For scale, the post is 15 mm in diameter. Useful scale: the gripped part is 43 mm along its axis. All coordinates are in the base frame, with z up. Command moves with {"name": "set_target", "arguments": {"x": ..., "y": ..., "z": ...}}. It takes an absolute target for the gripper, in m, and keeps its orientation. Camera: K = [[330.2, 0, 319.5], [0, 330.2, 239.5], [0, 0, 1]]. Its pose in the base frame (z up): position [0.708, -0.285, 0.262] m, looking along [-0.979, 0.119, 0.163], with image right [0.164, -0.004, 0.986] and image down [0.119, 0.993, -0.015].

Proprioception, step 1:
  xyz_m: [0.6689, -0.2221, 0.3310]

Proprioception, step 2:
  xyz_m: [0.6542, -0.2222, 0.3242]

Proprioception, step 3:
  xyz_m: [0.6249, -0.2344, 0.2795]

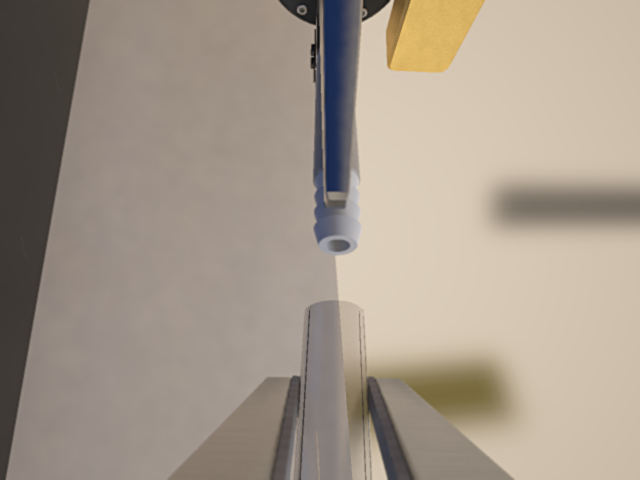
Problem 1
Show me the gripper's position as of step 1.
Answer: [0.6689, -0.2221, 0.3310]

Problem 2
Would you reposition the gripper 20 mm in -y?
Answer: {"name": "set_target", "arguments": {"x": 0.6249, "y": -0.2544, "z": 0.2795}}
